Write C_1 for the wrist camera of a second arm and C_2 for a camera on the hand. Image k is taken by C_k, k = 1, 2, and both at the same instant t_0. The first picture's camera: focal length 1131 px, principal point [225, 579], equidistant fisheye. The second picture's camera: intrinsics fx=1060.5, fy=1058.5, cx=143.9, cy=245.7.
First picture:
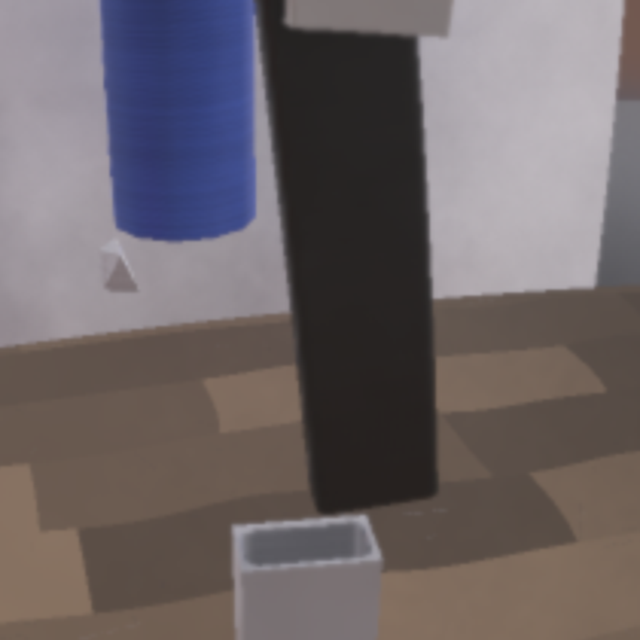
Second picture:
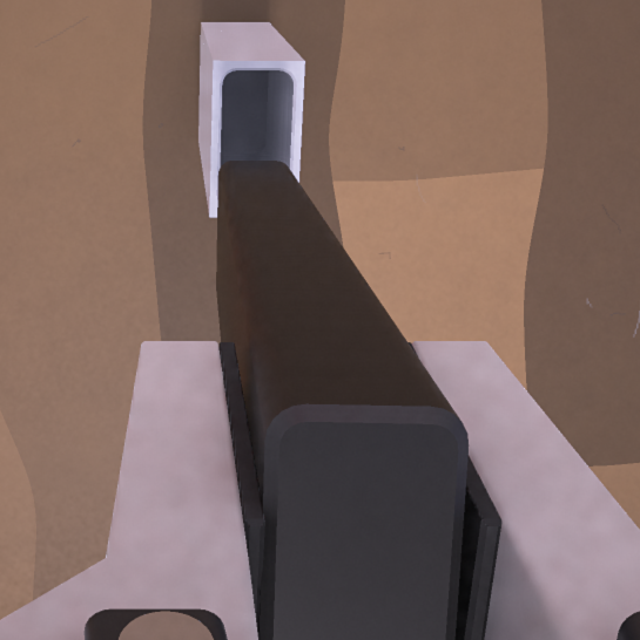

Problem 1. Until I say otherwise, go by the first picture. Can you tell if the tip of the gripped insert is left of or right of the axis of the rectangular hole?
Right

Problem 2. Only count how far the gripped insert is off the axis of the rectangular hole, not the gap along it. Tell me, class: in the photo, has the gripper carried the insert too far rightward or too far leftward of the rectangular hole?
It has carried it too far rightward.

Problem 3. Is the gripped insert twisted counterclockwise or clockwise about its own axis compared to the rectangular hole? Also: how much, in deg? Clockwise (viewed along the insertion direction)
0°

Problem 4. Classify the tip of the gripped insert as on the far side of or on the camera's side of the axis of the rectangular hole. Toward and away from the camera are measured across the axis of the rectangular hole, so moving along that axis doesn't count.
Far side

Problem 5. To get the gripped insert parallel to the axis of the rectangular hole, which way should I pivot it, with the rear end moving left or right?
Right

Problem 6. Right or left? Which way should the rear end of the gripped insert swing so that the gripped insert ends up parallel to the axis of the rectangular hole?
Right

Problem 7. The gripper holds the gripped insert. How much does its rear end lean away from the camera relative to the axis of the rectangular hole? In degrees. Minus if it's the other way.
-3
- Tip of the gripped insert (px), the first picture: [373, 491]
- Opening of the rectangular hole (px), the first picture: [305, 542]
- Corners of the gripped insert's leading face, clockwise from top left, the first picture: [312, 486], [422, 468], [436, 497], [321, 516]
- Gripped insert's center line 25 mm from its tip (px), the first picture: [366, 381]
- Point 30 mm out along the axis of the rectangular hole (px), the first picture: [307, 411]
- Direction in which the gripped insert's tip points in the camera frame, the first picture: [0.13, 0.77, 0.63]
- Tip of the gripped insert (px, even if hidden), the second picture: [252, 231]
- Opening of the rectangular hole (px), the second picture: [256, 141]
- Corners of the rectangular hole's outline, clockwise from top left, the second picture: [222, 70], [294, 71], [288, 208], [219, 208]
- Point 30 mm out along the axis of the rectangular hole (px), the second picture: [272, 182]
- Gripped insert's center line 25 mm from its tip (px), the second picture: [262, 264]
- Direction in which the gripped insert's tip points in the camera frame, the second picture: [0.04, -0.20, 0.98]
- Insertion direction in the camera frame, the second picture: [0.02, -0.30, 0.95]
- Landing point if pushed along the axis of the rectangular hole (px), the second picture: [247, 212]
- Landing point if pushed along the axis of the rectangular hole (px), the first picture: [370, 540]

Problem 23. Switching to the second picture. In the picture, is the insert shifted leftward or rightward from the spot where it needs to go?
It's shifted leftward.

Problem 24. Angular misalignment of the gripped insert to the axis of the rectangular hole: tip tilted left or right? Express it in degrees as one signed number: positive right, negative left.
1
